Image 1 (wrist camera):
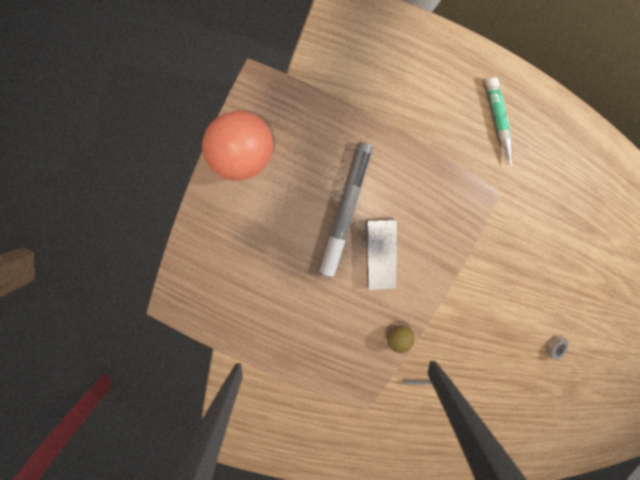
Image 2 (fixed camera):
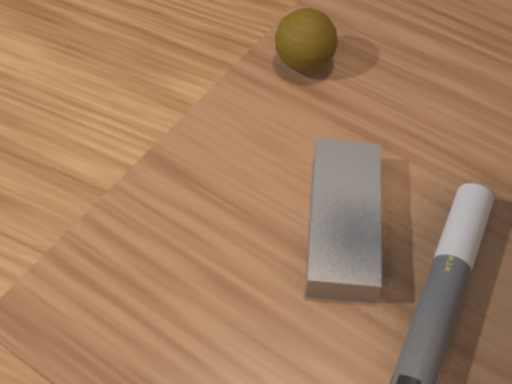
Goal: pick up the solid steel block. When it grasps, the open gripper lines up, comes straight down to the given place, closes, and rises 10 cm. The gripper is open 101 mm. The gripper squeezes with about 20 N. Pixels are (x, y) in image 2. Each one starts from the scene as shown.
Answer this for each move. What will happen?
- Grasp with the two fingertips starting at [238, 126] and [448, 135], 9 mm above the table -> The fingers miss it, and close on air.
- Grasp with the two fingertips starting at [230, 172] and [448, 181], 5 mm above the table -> It's held firmly, and lifts cleanly.
